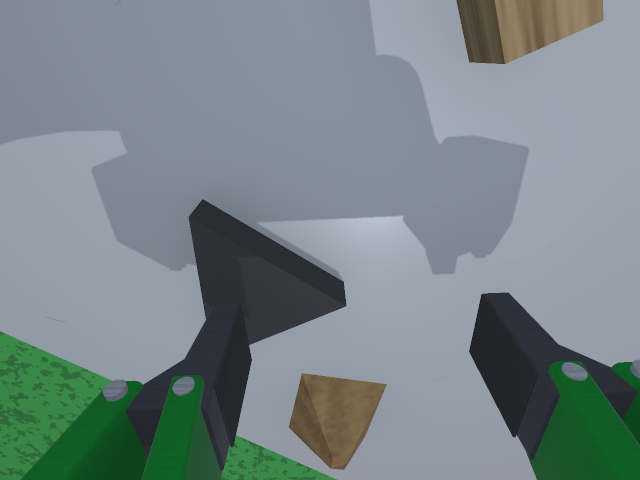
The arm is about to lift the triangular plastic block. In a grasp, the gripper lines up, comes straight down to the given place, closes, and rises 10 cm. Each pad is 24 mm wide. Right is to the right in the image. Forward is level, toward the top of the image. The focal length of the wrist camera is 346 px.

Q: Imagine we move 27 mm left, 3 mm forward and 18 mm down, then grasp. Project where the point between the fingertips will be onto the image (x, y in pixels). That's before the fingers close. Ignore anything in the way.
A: [278, 286]

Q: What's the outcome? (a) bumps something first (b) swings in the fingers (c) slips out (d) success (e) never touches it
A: d

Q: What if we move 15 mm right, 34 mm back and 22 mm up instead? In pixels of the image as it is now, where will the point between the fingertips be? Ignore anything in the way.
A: [410, 462]

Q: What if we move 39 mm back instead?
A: [354, 409]

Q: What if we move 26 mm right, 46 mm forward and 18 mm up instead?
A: [503, 218]
